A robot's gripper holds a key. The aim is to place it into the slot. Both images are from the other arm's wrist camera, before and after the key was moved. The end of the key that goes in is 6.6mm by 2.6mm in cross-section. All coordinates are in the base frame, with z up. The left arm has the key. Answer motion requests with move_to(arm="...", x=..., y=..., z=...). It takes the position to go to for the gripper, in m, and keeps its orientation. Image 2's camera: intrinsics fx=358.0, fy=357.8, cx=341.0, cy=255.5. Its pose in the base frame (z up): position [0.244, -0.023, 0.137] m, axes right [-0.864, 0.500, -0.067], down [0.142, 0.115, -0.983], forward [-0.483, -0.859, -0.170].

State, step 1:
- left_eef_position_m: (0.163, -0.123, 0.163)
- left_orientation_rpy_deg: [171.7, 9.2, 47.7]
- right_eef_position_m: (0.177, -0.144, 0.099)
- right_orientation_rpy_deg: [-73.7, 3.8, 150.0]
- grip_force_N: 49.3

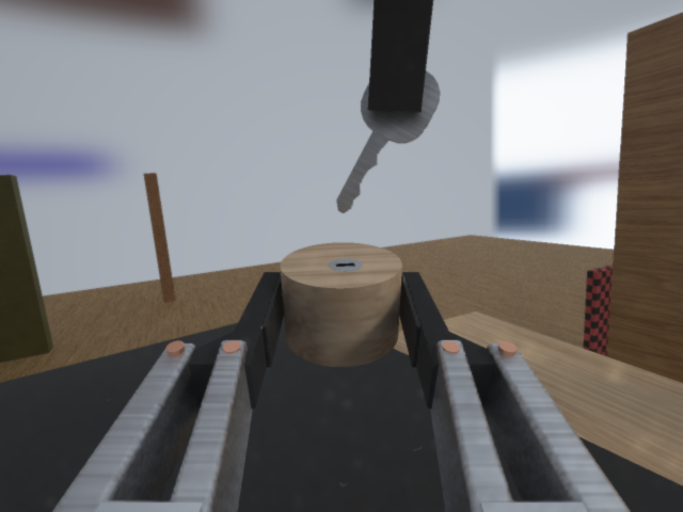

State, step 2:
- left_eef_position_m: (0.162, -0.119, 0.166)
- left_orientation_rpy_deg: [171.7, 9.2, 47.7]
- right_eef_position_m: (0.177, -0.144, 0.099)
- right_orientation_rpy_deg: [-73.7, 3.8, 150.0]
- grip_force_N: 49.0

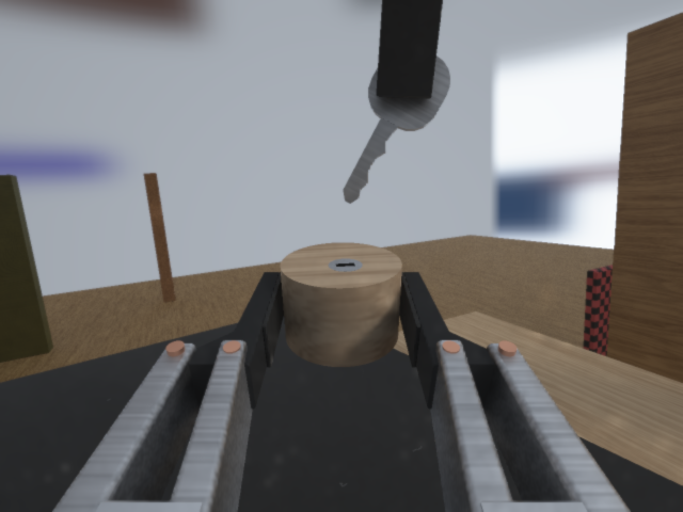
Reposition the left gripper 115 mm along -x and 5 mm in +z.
move_to(arm="left", x=0.047, y=-0.119, z=0.171)
